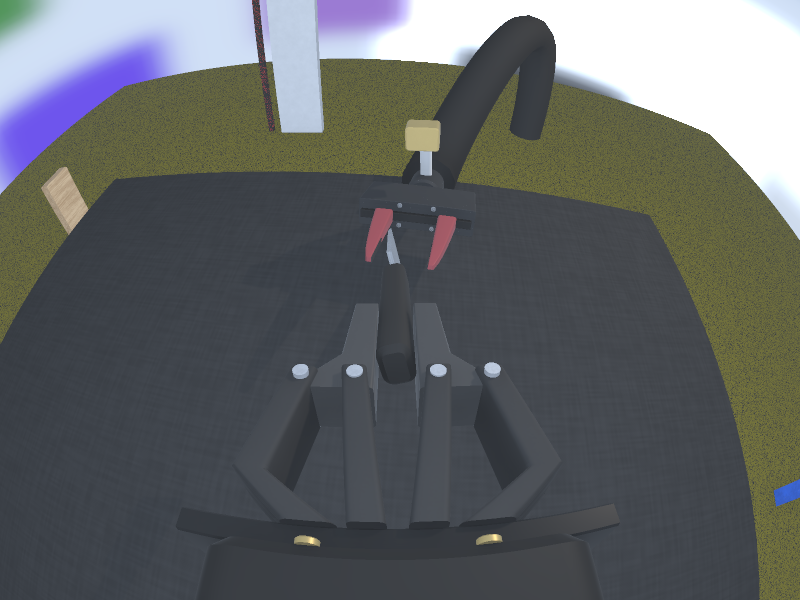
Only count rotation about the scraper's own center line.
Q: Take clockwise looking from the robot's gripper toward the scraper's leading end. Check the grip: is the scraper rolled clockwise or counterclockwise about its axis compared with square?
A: Counterclockwise
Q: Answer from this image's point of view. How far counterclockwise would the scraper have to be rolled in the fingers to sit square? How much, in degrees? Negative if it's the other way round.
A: -13
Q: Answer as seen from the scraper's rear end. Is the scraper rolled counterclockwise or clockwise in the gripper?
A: Counterclockwise
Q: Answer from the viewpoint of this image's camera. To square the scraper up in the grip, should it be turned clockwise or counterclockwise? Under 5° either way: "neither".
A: Clockwise
